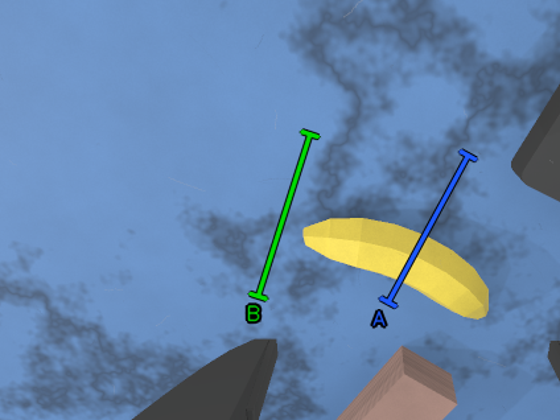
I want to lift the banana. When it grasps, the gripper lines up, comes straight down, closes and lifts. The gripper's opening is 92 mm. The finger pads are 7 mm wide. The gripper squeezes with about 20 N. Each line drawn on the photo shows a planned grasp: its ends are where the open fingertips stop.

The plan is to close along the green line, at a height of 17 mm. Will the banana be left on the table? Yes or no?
Yes
